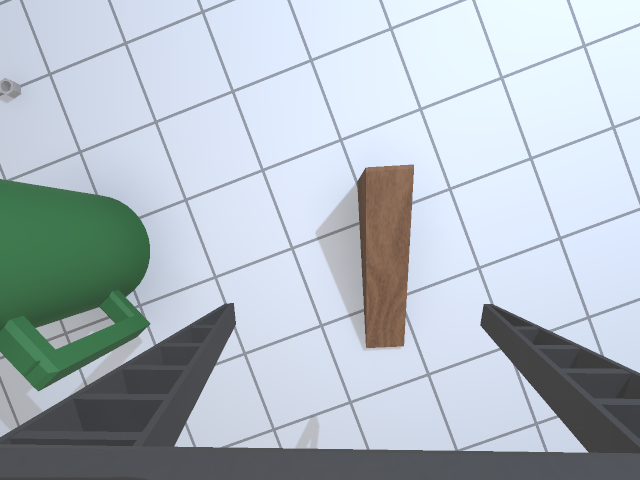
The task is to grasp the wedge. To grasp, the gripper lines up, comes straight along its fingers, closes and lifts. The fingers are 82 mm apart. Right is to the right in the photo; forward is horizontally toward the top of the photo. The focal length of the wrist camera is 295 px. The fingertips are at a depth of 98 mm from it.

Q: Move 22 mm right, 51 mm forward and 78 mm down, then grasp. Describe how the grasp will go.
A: It's held firmly, and lifts cleanly.

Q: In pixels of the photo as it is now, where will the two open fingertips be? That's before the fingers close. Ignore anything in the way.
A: [312, 192] and [451, 192]

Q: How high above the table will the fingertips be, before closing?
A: 16 mm

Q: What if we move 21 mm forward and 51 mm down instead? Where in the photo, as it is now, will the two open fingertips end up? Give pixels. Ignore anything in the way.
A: [266, 245] and [428, 245]

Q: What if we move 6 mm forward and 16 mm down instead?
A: [247, 286] and [460, 286]

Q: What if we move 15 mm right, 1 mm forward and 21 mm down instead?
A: [286, 297] and [491, 297]

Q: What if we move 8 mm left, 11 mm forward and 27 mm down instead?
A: [235, 269] and [428, 269]
